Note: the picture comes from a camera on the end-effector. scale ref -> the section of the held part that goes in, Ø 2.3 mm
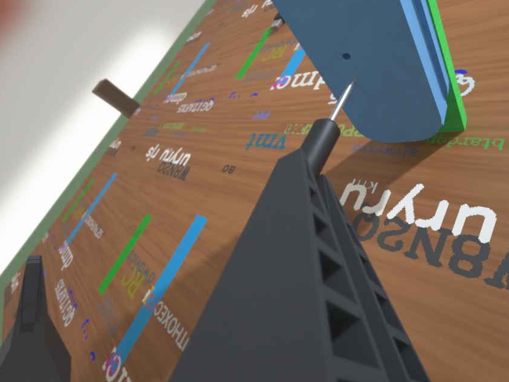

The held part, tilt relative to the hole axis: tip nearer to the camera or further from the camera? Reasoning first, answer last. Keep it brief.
Tip at [357, 71]
30 mm back along its center line: [320, 140]
If it were straight, that would be at [332, 142]
The difference has a component of 2.6 px further from the camera
At about 1.7 px/mm, that's 2.6 / 1.7 = 1.5 mm
Its tail end leans asin(1.5 / 30) = 3° that way, so its tip points nearer to the camera
So: nearer

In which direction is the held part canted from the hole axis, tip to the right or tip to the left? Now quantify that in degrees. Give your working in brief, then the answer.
Tip at [357, 71]
30 mm back along its center line: [320, 140]
If it were straight, that would be at [332, 142]
The difference has a component of 11.7 px to the left
At about 3.22 px/mm, that's 11.7 / 3.22 = 3.6 mm
Its tail end leans asin(3.6 / 30) = 7° that way, so its tip points to the right
So: right, 7°

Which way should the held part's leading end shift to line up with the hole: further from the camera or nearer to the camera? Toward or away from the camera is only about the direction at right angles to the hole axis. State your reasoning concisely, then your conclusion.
Tip at [357, 71], hole at [346, 57]
Gap along the axis ≈ 10.3 mm
Pushed straight in, it lands at [365, 50]
Its miss has a component of 11.7 px nearer to the camera
Scale that way ≈ 2.24 px/mm
Offset = 11.7 / 2.24 = 5.2 mm
So: further
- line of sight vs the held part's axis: 48°
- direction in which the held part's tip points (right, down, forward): [0.48, -0.83, 0.29]
